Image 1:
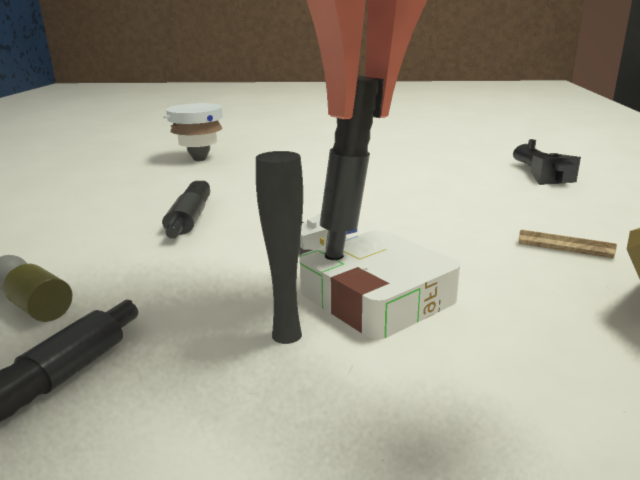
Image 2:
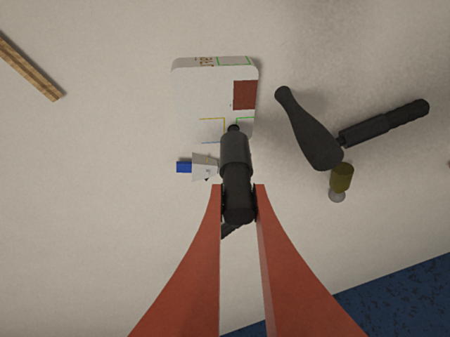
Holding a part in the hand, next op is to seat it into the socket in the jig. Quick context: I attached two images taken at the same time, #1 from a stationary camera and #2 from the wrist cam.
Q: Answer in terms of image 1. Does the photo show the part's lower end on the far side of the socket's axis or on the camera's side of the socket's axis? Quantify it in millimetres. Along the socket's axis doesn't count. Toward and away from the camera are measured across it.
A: 0 mm
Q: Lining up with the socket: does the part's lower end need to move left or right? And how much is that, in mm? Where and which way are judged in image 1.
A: 0 mm
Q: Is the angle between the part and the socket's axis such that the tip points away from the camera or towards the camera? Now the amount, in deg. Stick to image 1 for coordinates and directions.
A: 0 degrees
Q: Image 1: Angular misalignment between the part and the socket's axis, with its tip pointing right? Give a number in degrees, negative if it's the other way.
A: -8
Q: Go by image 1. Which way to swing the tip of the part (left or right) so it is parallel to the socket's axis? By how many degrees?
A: Right, 8 degrees
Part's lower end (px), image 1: [334, 255]
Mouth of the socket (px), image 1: [334, 256]
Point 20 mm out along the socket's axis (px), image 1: [333, 223]
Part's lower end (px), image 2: [233, 129]
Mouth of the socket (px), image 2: [233, 129]
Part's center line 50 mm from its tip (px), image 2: [235, 162]
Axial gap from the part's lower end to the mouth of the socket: 1 mm
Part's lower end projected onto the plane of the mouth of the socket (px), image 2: [233, 129]
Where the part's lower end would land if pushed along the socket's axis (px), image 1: [334, 256]
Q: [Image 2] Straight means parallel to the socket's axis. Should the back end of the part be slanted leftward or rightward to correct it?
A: It should be slanted rightward.
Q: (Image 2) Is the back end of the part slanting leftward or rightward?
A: It slants leftward.
